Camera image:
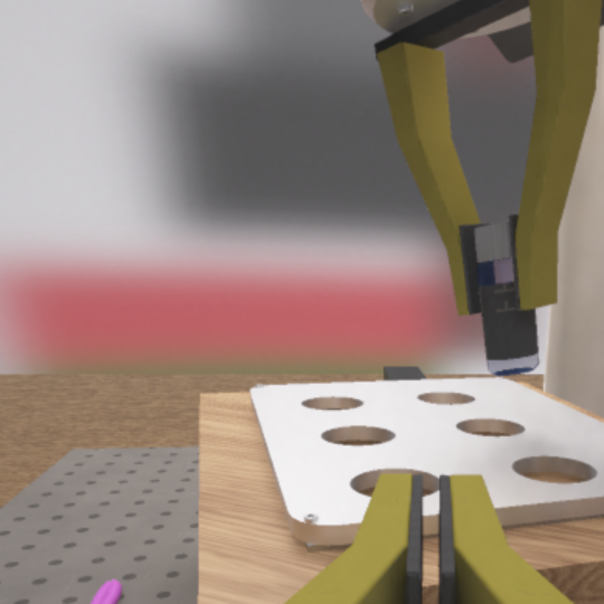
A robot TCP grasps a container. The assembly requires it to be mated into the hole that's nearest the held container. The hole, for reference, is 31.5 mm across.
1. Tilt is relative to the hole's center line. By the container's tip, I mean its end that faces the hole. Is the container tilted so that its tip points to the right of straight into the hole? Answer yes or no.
yes
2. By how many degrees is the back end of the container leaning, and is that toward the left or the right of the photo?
9.7°, toward the left.
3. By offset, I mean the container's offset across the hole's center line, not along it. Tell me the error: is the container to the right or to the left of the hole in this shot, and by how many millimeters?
To the right, 8.5 millimeters
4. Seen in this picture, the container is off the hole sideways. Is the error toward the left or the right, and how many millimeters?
Toward the right, 8.5 mm
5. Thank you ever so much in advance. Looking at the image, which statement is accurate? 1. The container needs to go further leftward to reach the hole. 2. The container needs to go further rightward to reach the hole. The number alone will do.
1
